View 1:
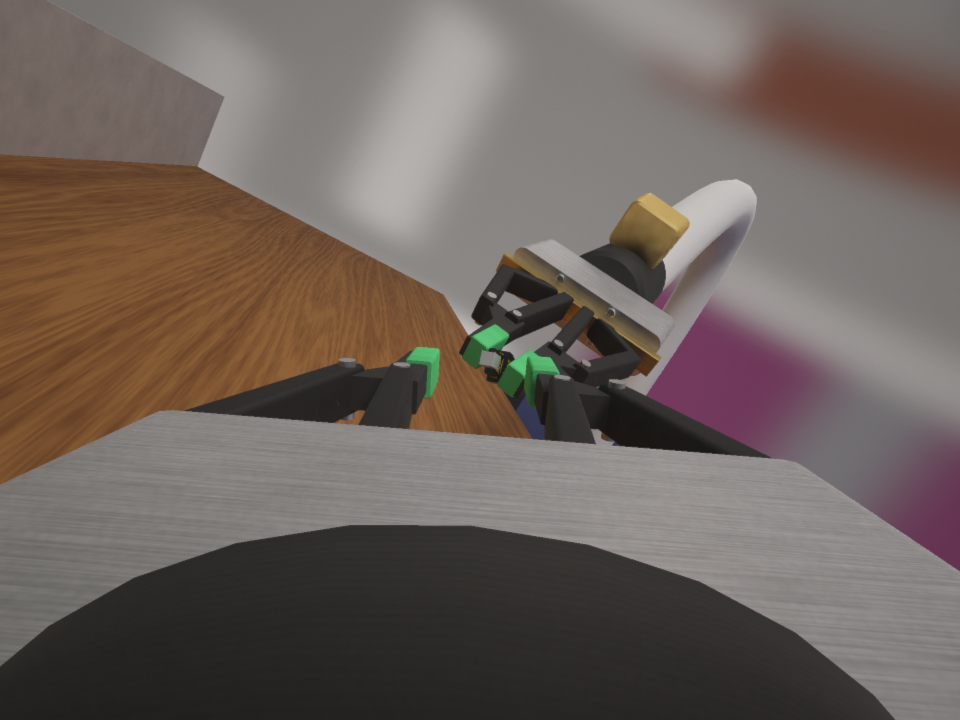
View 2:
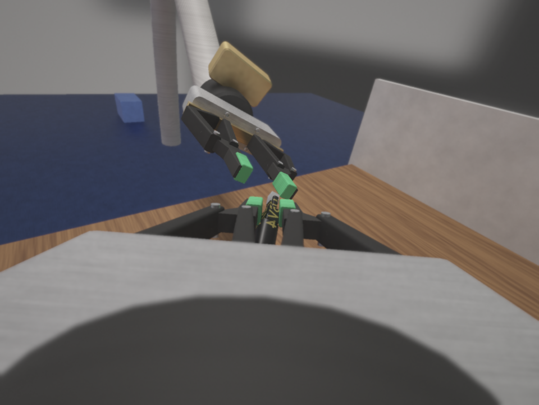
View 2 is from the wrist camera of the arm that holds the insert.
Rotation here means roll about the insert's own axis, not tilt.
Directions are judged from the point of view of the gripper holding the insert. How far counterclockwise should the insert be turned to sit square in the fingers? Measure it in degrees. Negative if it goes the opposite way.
27
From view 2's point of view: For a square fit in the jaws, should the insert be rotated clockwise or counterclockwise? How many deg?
counterclockwise, 27°
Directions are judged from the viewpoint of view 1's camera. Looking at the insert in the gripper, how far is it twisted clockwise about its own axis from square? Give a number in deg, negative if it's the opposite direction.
-27
